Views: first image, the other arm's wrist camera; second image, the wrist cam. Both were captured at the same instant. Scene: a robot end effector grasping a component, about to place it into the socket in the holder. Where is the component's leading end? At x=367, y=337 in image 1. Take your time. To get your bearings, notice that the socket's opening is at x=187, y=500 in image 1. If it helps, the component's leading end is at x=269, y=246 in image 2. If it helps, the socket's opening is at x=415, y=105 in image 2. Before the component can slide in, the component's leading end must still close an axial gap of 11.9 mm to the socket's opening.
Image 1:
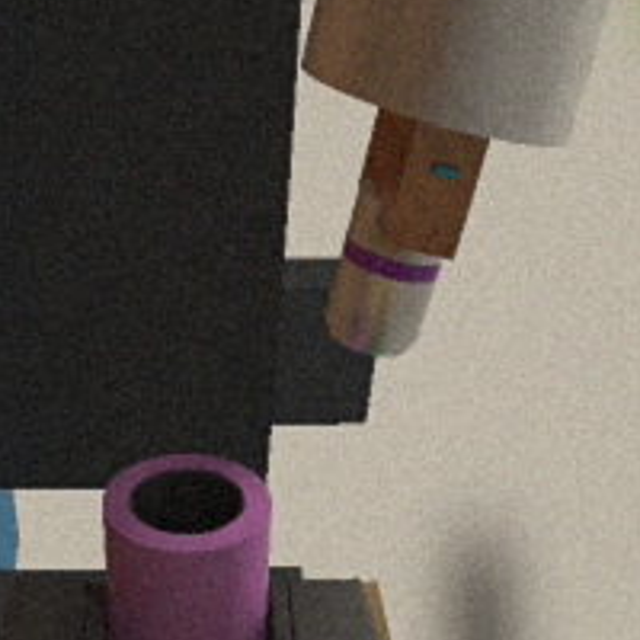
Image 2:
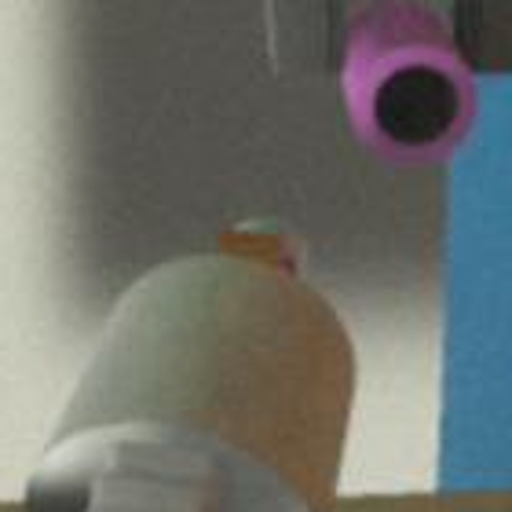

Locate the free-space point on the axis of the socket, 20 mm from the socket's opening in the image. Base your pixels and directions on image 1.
x=187, y=345
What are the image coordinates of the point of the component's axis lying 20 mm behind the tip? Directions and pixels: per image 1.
x=411, y=188
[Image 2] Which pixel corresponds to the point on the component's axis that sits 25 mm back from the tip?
x=238, y=338
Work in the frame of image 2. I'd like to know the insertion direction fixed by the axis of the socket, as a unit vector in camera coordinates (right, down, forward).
[0.00, -0.46, 0.89]
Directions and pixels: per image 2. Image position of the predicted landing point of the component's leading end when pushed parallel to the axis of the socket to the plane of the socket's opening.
x=266, y=210
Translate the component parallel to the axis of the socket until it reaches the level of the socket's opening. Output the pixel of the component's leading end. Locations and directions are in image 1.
x=360, y=419
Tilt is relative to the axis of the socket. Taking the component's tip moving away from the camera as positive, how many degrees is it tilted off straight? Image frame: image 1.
-2°
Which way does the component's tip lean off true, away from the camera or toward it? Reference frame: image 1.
Toward
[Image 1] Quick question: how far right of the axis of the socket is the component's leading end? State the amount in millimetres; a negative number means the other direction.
20.7
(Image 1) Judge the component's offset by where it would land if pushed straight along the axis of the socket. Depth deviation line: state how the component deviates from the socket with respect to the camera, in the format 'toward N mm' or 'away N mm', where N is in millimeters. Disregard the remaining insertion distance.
away 20.1 mm
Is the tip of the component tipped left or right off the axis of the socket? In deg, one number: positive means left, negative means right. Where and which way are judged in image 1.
11
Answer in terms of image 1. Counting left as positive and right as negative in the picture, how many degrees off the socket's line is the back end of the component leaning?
-11°
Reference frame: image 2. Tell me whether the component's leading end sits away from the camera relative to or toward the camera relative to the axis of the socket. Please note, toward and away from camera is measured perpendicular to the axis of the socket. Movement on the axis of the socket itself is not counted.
away
